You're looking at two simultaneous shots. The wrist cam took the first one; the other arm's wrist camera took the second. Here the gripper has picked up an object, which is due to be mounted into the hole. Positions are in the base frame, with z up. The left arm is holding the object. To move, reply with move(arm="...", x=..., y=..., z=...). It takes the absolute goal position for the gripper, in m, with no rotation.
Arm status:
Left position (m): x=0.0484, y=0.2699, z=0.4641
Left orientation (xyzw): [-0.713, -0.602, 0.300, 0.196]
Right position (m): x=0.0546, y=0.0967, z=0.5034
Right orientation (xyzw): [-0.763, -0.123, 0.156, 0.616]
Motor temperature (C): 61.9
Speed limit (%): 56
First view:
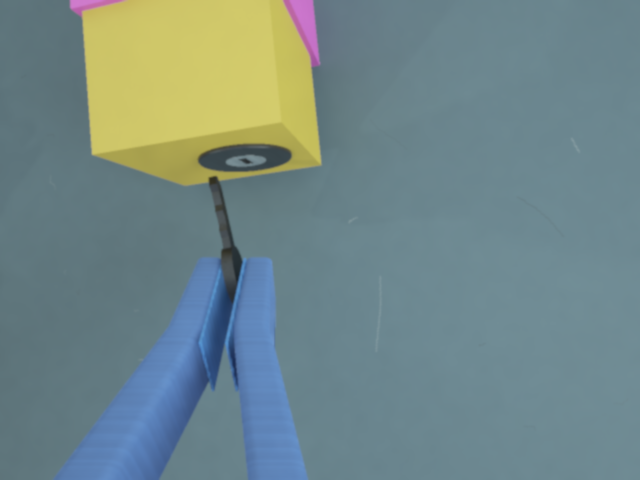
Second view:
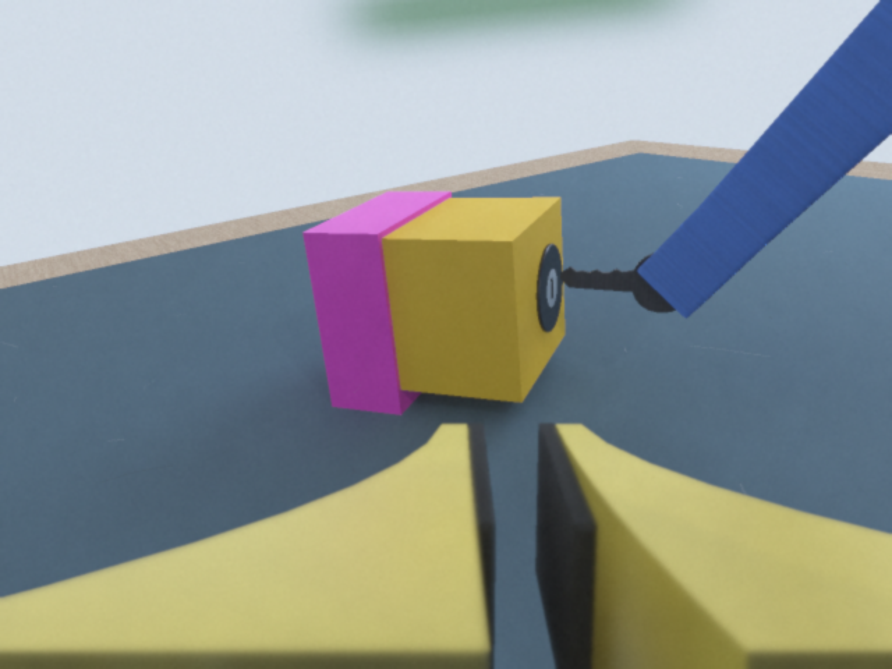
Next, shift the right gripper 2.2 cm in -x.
move(arm="right", x=0.0326, y=0.0967, z=0.5034)

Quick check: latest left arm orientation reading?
[-0.713, -0.602, 0.300, 0.196]
